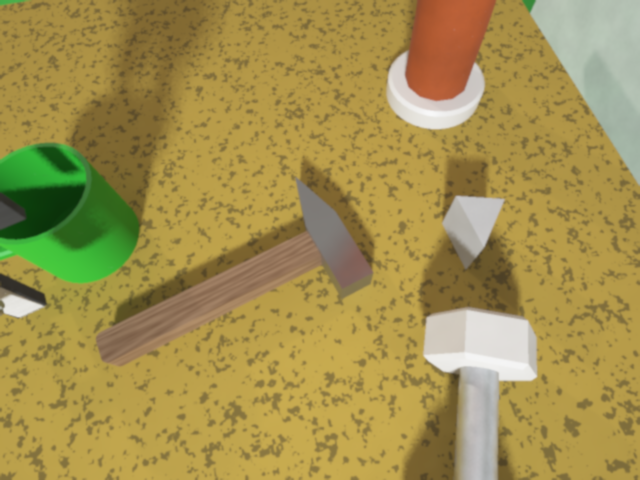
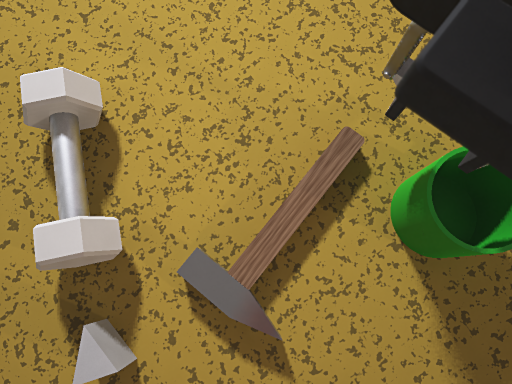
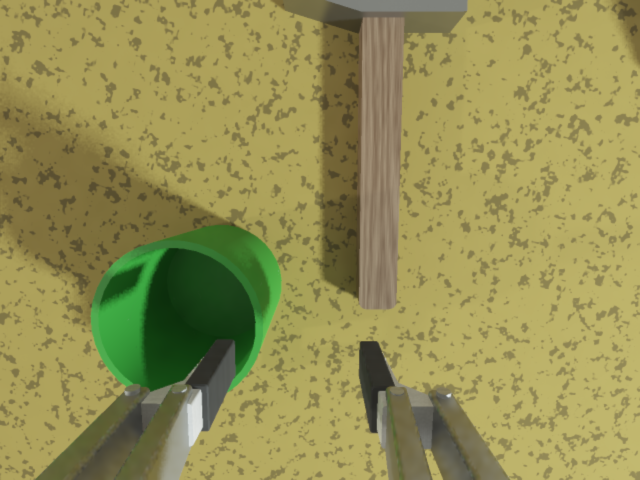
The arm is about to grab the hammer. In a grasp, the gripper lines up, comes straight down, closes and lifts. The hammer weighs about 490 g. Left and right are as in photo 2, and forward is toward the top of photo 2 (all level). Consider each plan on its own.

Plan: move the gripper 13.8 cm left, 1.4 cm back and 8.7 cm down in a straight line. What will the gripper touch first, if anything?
The mug

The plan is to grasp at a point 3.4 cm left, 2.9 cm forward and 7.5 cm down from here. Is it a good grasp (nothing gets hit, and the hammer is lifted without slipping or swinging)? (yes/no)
no

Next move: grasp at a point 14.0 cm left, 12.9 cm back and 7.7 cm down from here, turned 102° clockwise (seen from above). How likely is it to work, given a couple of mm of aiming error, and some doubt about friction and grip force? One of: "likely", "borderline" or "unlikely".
likely
